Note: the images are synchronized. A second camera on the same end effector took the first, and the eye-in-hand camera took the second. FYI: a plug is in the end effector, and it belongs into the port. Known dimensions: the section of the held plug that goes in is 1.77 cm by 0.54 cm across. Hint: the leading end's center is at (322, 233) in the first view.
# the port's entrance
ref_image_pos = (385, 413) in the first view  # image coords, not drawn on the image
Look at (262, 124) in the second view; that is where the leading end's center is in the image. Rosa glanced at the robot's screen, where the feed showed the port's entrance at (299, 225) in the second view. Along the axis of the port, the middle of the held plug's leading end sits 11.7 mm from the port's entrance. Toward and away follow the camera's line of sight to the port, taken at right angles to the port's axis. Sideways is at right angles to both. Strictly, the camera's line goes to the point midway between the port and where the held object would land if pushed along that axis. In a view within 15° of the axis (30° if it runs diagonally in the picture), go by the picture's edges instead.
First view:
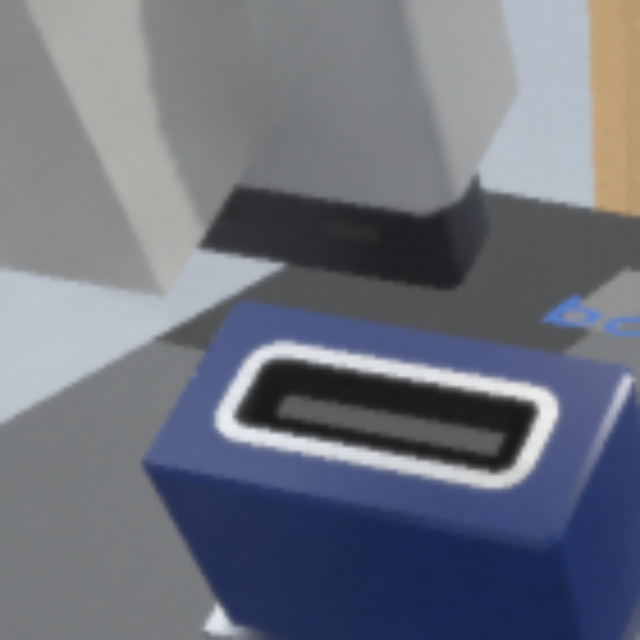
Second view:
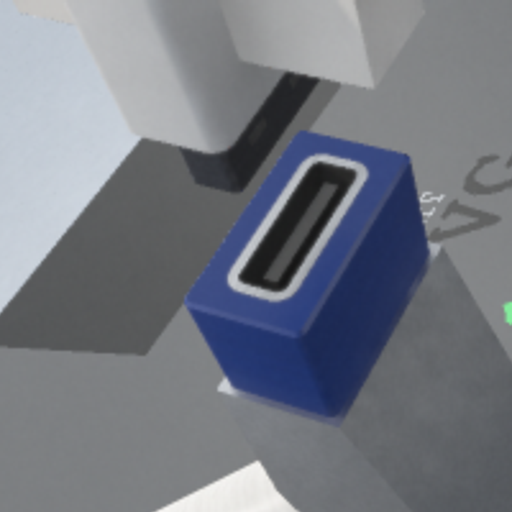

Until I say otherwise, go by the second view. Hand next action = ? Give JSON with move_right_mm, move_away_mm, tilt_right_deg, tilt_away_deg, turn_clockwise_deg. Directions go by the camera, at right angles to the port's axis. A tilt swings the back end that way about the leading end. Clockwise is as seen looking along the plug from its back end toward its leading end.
{"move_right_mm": 0.0, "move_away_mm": -0.1, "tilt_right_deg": 0, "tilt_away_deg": 0, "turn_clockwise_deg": 0}
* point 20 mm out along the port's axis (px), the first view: (263, 77)
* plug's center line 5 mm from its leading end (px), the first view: (289, 142)
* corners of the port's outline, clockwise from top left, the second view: (314, 160), (361, 171), (283, 295), (234, 281)
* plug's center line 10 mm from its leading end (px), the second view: (223, 17)
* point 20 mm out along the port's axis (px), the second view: (230, 38)
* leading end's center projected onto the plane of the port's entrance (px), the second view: (298, 224)
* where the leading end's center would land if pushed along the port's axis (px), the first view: (387, 412)
